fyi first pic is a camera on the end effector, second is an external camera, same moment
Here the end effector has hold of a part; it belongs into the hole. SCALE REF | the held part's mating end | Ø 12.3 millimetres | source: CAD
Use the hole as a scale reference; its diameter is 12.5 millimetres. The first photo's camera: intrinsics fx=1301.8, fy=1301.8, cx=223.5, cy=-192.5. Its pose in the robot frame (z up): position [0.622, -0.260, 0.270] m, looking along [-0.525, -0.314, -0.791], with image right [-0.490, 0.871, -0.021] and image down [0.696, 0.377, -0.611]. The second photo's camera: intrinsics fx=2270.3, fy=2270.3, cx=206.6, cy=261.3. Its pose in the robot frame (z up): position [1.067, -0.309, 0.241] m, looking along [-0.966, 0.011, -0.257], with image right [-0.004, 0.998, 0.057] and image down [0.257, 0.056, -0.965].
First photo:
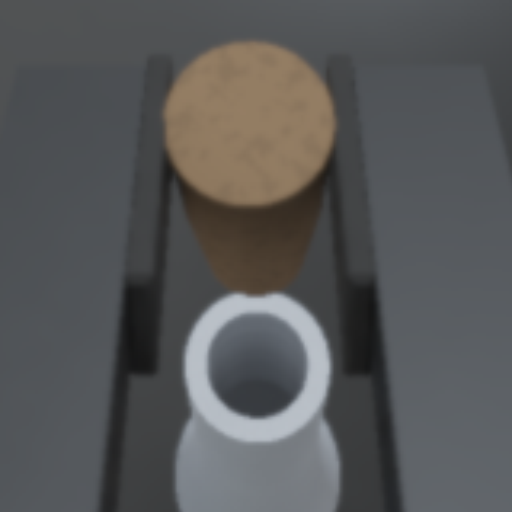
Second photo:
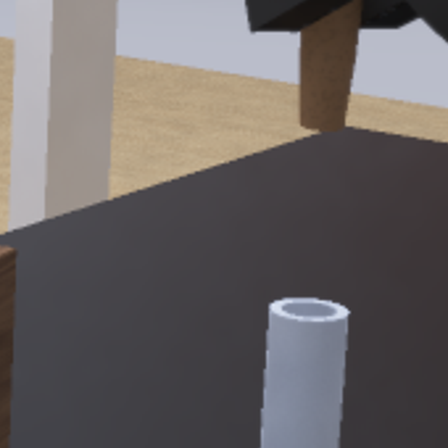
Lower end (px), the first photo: x=256, y=246
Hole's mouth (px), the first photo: x=257, y=363
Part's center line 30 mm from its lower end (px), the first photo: x=249, y=131
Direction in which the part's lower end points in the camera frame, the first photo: [0.04, 0.57, 0.82]
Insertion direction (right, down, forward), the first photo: [0.02, 0.61, 0.79]
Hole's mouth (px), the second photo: x=309, y=309
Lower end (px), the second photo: x=321, y=125
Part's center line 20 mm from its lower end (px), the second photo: x=329, y=35
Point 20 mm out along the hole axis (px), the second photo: x=315, y=222
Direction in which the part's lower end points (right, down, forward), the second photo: [-0.07, 0.95, 0.31]
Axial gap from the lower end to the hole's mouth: 41.5 mm
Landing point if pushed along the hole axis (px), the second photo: x=308, y=309
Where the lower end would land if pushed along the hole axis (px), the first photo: x=256, y=363
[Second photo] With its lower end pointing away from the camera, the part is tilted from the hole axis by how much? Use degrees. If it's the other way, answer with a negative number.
+2.9
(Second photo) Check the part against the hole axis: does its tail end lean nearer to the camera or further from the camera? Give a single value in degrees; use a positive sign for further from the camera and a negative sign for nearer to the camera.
-2.9
